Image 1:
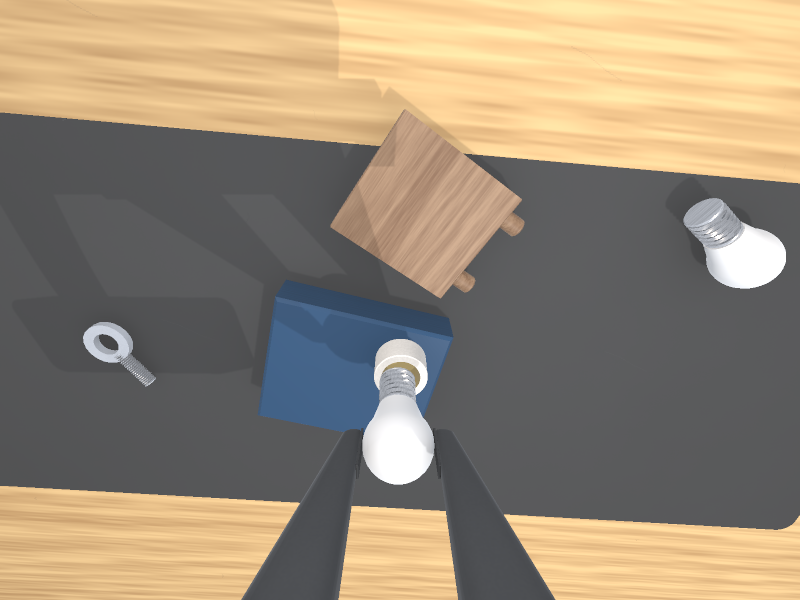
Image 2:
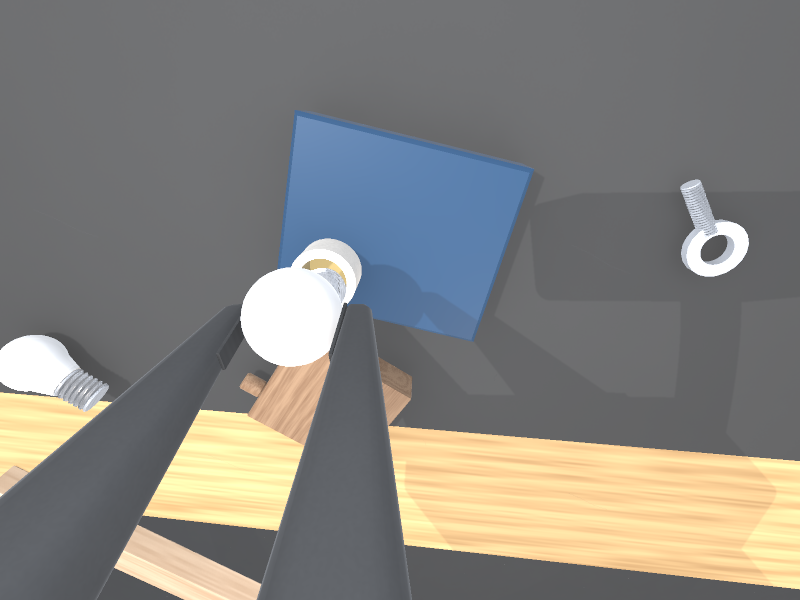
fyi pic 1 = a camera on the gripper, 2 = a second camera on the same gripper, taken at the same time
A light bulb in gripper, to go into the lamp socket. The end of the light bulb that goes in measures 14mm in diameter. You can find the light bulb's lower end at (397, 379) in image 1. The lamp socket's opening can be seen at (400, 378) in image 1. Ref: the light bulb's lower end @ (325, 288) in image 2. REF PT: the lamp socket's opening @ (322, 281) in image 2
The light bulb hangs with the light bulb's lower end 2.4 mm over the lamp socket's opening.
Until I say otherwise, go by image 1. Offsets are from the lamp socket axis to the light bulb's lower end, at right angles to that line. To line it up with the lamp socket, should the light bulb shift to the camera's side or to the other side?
the other side
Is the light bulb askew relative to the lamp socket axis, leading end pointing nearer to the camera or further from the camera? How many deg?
Nearer, 9 degrees
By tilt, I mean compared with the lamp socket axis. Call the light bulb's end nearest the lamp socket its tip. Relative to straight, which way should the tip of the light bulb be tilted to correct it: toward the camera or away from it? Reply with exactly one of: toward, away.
away
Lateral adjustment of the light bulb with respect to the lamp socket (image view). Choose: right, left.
Right
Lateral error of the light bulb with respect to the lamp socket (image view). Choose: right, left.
Left
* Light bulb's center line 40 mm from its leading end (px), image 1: (398, 475)
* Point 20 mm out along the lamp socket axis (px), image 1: (401, 413)
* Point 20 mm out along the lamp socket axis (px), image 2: (304, 309)
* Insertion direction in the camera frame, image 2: [0.07, -0.40, 0.92]
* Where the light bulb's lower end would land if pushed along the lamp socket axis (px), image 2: (326, 285)
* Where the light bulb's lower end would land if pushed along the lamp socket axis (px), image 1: (397, 375)
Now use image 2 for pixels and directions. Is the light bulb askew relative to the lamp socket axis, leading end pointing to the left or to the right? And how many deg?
Right, 1 degree
